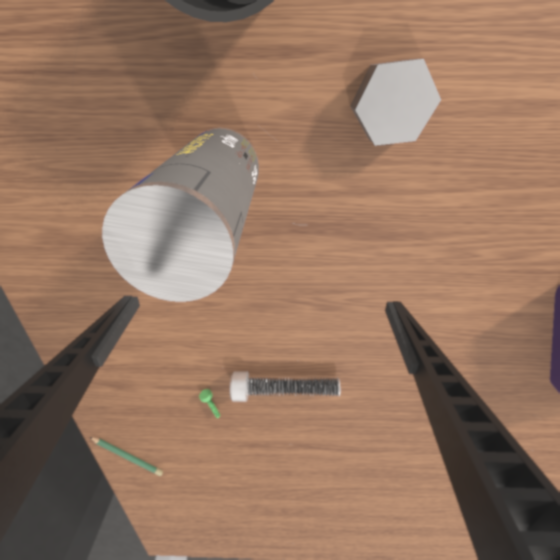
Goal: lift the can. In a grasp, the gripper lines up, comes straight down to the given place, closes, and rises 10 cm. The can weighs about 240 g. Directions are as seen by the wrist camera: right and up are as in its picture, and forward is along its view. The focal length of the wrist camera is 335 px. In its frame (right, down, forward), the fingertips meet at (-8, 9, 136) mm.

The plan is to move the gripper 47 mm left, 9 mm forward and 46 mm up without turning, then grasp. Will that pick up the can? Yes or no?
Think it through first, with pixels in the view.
Open fingertips: (39, 193) and (268, 196)
Their height above the table: 115 mm
Way in: clear.
The fingers overlap it by 19 mm from their tips.
They meet a corner or a slope.
That's too steep for friction to hold.
Answer: No

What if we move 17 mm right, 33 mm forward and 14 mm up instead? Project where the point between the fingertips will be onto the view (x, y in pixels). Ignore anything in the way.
(297, 270)

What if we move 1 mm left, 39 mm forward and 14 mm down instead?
(263, 324)
